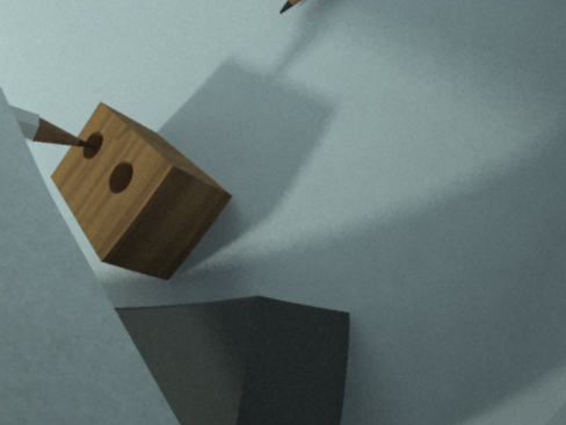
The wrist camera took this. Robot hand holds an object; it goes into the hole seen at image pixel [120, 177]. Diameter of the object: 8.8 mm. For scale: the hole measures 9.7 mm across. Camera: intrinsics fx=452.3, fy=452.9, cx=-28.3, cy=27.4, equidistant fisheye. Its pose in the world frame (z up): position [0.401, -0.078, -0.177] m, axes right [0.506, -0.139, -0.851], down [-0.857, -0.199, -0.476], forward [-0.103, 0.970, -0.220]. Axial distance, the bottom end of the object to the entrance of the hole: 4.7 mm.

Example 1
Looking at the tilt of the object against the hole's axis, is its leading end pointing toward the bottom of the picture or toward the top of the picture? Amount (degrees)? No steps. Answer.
up, 8 deg

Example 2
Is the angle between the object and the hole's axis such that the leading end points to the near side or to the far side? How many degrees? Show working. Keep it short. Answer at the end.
If it were straight, the object would be seen about 57° from end-on
It's seen about 66° from end-on
Its rear end leans 66 - 57 = 9° to the far side, so its leading end points to the near side
=> near side, 9 deg

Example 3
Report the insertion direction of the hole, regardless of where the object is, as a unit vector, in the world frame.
[0.00, 0.00, -1.00]

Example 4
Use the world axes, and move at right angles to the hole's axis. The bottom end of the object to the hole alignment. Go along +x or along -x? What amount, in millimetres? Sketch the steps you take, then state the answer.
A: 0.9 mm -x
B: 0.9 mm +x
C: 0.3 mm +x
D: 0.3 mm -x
Move toward the bottom of the picture ≈ 4.3 mm, along [-0.97, -0.24, 0.00]
Move to the far side ≈ -13.7 mm, along [-0.24, 0.97, 0.00]
x: 4.3 × -0.97 + -13.7 × -0.24 = -0.9 mm
=> A

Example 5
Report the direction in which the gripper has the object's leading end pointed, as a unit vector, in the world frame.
[0.18, -0.12, -0.98]

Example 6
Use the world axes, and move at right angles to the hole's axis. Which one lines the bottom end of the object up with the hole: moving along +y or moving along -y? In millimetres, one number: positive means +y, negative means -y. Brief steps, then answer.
Move toward the bottom of the picture ≈ 4.3 mm, along [-0.97, -0.24, 0.00]
Move to the far side ≈ -13.7 mm, along [-0.24, 0.97, 0.00]
y: 4.3 × -0.24 + -13.7 × 0.97 = -14.3 mm
=> -14.3

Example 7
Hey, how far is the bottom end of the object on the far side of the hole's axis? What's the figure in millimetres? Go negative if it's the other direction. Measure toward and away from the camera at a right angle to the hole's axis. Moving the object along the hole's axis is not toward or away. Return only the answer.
13.7

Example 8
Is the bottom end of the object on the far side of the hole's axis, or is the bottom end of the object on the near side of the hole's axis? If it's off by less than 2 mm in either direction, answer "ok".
far side

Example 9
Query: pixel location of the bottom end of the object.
(91, 146)

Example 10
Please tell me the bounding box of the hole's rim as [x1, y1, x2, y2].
[108, 161, 133, 193]

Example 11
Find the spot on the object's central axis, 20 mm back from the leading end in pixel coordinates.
(30, 127)

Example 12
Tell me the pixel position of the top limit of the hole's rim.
(128, 161)

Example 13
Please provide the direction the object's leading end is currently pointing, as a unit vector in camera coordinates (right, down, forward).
[0.94, 0.34, 0.08]

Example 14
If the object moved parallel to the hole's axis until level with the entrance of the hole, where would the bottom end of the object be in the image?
(102, 152)
